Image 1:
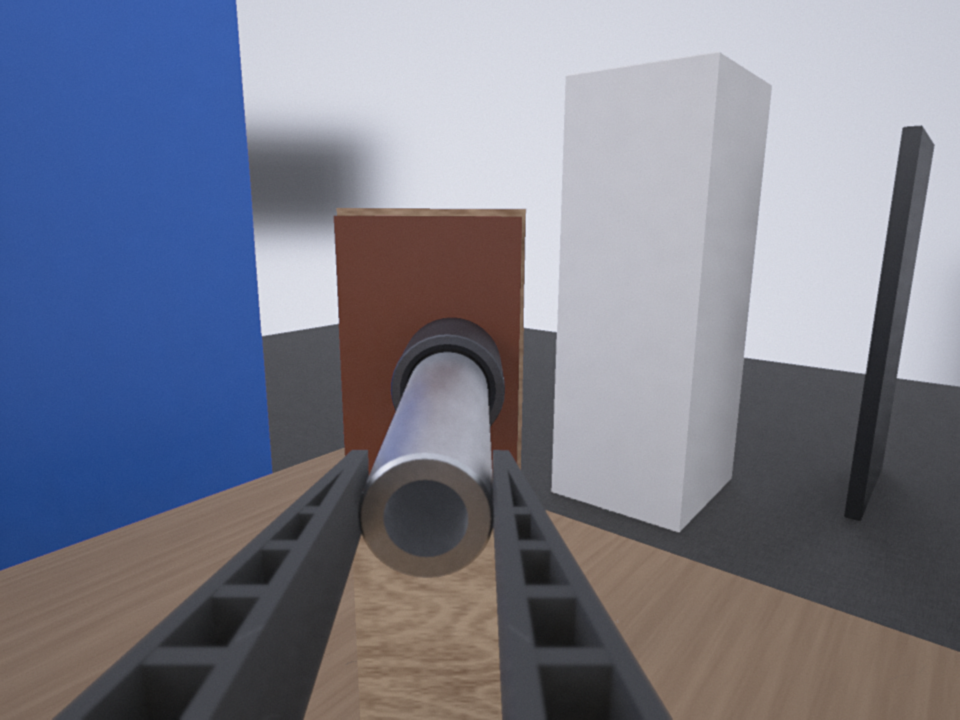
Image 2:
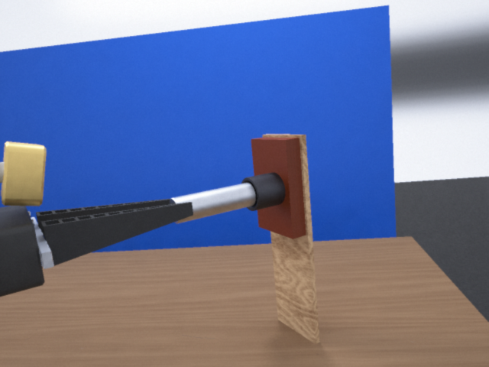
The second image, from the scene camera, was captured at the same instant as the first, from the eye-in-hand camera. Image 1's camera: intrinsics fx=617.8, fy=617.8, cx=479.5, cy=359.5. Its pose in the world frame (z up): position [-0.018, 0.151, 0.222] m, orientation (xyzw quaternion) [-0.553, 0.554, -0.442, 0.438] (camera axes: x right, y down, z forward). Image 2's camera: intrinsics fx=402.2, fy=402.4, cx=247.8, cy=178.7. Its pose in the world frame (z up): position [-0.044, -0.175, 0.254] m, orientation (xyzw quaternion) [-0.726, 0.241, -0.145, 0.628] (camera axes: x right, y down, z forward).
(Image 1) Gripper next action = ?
It's lined up and straight, so slide it straight in.
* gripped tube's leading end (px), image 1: (447, 391)
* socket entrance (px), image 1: (447, 391)
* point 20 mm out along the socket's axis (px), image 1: (444, 411)
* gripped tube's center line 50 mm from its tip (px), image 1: (437, 453)
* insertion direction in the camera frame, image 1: [0.00, -0.23, 0.97]
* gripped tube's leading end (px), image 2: (249, 194)
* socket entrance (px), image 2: (249, 194)
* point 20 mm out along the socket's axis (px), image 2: (231, 198)
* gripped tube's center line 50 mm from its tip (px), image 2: (203, 204)
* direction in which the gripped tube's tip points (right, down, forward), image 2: [0.84, -0.17, 0.51]
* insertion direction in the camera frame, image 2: [0.84, -0.17, 0.51]
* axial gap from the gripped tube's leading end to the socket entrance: 0 mm
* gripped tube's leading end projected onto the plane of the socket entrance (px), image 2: (249, 194)
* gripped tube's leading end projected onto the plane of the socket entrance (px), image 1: (447, 390)
